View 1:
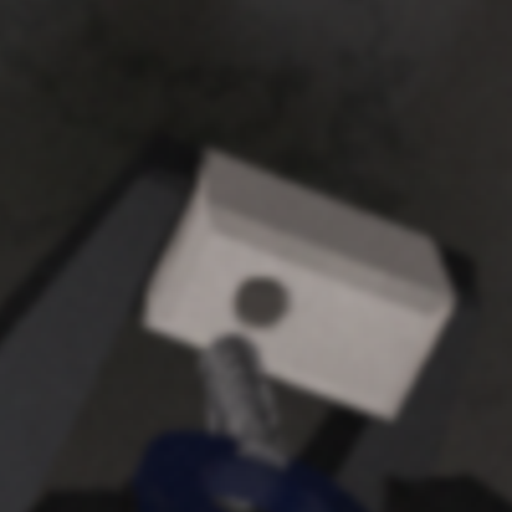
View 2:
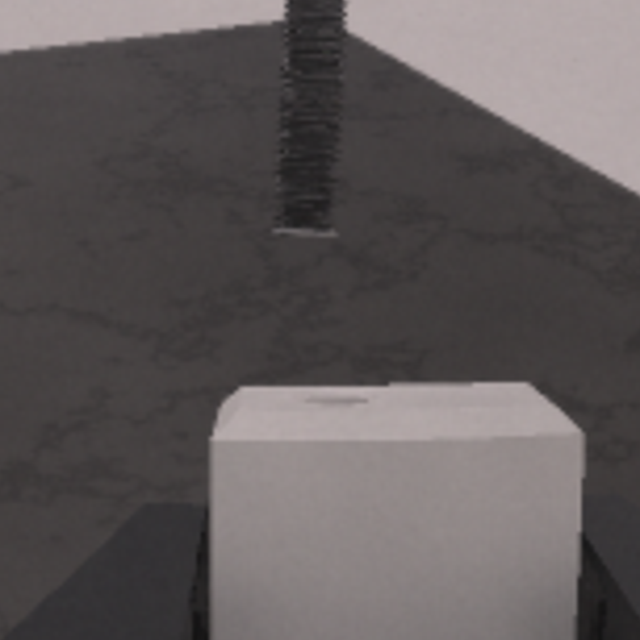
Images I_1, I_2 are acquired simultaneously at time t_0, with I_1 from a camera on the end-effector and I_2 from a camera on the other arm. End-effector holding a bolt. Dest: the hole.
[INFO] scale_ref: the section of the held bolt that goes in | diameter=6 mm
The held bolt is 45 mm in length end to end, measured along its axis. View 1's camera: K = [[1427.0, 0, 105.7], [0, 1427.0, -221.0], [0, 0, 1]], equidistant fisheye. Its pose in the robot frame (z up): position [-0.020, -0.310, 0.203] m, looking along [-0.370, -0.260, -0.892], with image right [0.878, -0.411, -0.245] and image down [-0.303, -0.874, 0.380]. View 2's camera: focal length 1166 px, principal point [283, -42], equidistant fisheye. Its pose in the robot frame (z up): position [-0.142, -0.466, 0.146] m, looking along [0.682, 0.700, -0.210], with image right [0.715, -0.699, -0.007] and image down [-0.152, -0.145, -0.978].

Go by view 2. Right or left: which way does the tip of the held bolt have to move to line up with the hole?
right

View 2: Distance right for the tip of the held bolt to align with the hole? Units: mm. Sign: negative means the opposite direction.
+2.9

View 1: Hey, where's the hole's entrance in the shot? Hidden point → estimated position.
[261, 303]

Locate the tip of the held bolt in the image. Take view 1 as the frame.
[231, 358]

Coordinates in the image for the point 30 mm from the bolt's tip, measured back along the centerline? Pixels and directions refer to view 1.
[255, 494]

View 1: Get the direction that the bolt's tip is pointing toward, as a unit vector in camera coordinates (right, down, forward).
[0.02, 0.01, 1.00]

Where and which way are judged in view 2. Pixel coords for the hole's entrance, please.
[336, 397]

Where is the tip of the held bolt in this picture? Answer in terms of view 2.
[304, 235]

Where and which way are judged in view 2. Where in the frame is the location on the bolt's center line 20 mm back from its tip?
[315, 14]

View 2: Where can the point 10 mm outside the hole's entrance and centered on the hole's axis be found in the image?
[336, 288]

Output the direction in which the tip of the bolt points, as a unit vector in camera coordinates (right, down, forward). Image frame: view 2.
[-0.05, 0.97, -0.25]

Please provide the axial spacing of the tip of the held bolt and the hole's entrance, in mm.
14.9 mm

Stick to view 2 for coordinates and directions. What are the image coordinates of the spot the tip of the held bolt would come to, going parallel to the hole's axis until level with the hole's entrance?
[303, 399]

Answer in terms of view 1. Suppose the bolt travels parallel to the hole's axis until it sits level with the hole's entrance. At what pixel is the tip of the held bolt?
[232, 303]
